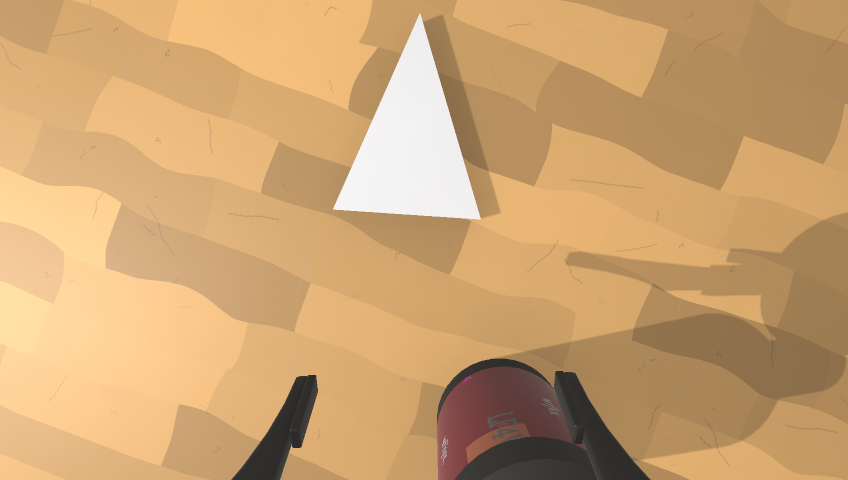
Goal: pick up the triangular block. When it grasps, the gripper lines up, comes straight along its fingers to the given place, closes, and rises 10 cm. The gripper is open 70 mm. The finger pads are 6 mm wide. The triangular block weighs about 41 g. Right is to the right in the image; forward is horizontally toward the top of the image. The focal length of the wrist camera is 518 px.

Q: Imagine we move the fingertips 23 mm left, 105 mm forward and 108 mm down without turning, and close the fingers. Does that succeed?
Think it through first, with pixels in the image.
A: Open fingertips: (317, 102) and (459, 98)
Their height above the table: 9 mm
Way in: clear.
The fingers overlap it by 5 mm from their tips.
Width at the pads: 31 mm
Once gripped, the pads press on it about 20° from head-on.
Weight: about 41 g
Center of mass: (411, 149)
The pads can hold that.
Answer: Yes.
